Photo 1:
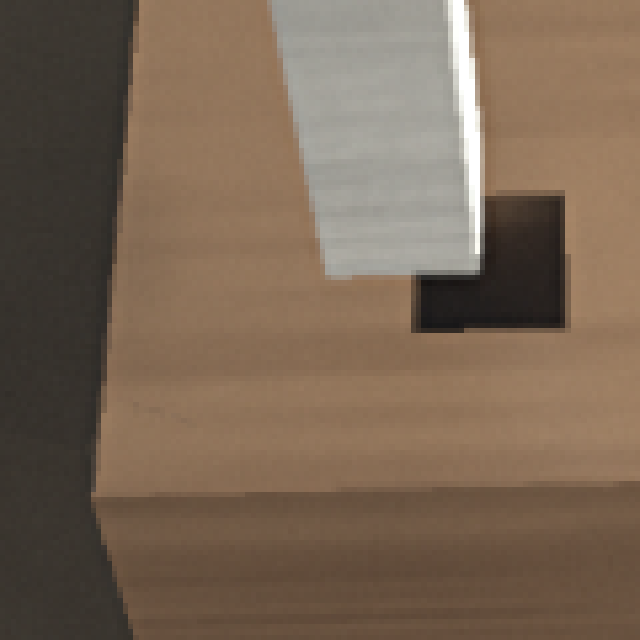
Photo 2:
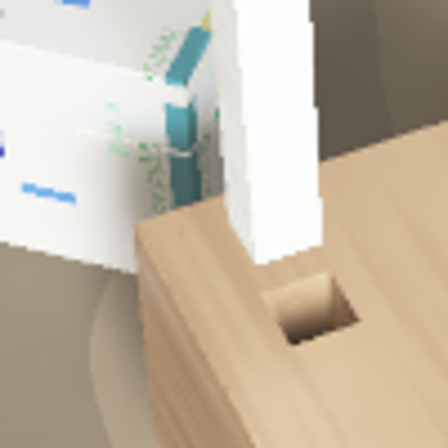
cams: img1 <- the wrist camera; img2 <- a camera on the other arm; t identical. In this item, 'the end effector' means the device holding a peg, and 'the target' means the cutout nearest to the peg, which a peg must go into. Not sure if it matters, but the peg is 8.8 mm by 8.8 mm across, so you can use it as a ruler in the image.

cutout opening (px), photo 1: [488, 261]
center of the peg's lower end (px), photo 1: [405, 210]
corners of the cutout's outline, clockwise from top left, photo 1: [411, 196], [564, 192], [568, 329], [409, 333]
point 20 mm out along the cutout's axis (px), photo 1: [483, 87]
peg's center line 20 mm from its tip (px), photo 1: [375, 19]
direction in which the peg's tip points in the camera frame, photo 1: [0.01, 0.62, 0.79]
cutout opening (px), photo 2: [310, 308]
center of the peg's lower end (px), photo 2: [274, 232]
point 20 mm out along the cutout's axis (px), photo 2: [307, 201]
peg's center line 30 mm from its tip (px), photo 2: [262, 55]
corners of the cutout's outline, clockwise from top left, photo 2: [260, 294], [329, 270], [361, 322], [291, 347]
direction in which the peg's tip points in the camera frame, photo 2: [-0.06, 0.69, 0.72]
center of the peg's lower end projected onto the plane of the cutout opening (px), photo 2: [277, 289]
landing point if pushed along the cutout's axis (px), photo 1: [412, 299]

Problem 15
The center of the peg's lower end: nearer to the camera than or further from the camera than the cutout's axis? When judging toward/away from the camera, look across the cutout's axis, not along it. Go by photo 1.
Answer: nearer

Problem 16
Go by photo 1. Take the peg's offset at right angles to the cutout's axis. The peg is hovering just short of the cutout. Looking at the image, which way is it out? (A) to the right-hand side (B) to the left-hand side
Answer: B

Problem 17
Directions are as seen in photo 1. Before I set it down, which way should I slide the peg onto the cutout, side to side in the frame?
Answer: Right

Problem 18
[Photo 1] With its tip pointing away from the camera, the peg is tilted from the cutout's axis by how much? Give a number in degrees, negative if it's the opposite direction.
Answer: 0

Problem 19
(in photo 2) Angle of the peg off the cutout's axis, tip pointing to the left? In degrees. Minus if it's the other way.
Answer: -1
